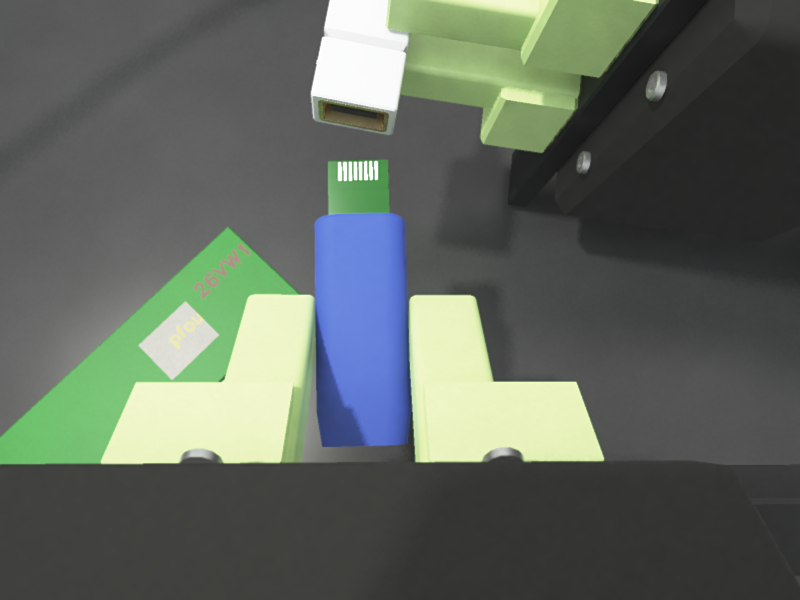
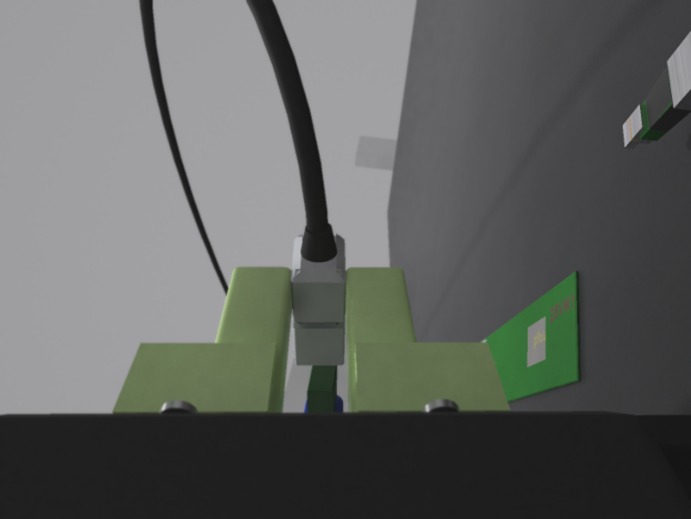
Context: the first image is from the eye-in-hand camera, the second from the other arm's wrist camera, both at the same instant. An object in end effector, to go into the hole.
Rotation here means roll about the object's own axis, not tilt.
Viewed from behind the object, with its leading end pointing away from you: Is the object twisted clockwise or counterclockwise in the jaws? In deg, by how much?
2° counterclockwise
